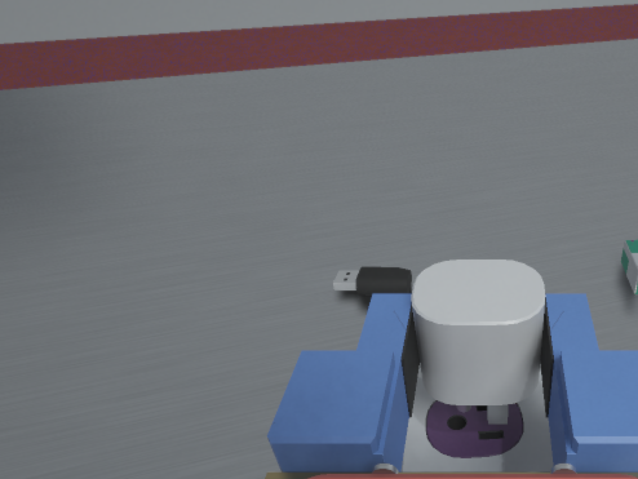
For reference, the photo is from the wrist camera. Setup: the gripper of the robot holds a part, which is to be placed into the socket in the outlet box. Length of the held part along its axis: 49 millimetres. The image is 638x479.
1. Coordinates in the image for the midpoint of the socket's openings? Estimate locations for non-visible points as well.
(474, 421)

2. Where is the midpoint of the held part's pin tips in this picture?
(482, 407)

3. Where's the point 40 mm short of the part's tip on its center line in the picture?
(479, 314)

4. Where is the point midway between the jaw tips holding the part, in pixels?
(479, 323)

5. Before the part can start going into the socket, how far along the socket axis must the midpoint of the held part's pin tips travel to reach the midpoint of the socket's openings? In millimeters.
7 mm

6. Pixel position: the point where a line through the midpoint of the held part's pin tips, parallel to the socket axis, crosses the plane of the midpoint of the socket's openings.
(482, 422)

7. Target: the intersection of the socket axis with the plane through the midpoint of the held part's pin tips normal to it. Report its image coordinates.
(474, 406)

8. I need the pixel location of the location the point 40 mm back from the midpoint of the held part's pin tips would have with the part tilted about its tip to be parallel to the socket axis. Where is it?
(480, 309)

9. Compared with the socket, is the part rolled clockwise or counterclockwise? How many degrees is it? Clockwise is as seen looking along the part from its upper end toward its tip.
clockwise, 4 degrees

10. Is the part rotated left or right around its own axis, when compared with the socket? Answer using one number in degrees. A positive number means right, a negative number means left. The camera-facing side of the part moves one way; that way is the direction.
-4

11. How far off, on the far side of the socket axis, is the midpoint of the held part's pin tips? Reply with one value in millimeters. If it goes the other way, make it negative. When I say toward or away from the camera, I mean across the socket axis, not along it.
-1

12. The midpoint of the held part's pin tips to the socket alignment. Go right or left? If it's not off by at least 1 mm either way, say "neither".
left

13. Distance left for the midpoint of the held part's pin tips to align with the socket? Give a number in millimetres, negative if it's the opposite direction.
+3

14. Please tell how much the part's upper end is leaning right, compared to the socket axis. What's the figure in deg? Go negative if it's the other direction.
-1

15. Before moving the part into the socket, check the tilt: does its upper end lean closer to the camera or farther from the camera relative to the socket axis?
closer

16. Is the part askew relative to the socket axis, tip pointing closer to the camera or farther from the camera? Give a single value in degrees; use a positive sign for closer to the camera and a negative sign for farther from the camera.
-3

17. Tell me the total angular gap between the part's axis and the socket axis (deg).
3 degrees
